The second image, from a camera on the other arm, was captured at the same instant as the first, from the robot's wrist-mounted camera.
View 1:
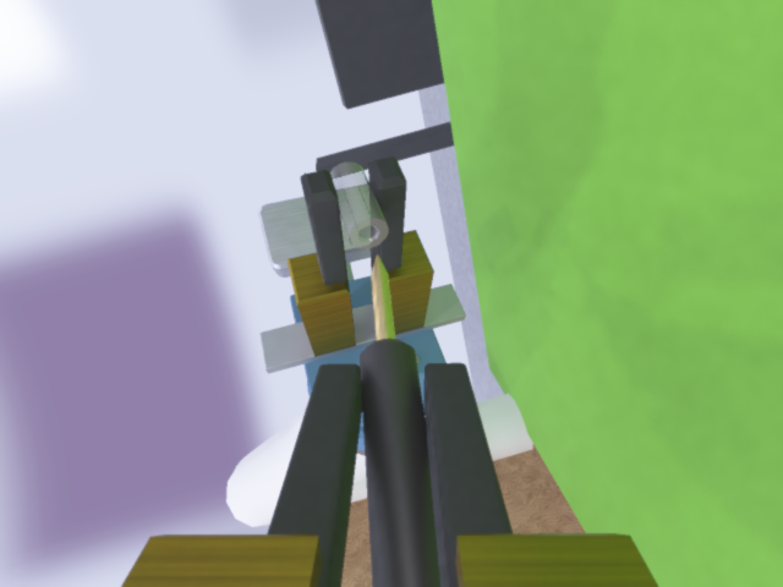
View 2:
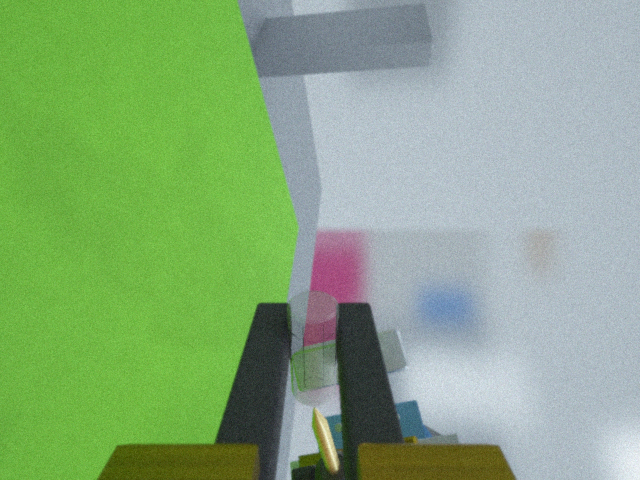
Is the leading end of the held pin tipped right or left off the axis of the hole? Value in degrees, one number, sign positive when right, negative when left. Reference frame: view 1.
12
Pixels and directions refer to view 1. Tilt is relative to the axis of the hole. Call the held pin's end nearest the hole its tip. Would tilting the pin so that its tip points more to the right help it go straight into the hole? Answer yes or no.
no
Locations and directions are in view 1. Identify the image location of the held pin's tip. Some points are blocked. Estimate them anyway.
[377, 256]
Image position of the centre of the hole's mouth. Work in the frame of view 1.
[368, 234]
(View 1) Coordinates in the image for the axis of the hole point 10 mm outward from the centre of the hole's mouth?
[378, 259]
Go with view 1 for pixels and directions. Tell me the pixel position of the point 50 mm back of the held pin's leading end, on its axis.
[396, 447]
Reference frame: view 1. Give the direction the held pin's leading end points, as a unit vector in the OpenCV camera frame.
[-0.10, -0.80, 0.59]
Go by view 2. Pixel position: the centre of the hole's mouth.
[313, 386]
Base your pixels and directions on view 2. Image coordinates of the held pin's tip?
[314, 408]
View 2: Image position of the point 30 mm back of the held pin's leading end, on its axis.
[334, 471]
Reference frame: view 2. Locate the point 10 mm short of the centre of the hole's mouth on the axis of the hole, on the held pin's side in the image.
[314, 411]
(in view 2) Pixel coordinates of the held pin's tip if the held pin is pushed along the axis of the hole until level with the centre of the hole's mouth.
[313, 386]
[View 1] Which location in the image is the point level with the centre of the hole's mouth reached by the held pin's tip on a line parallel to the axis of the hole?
[368, 233]
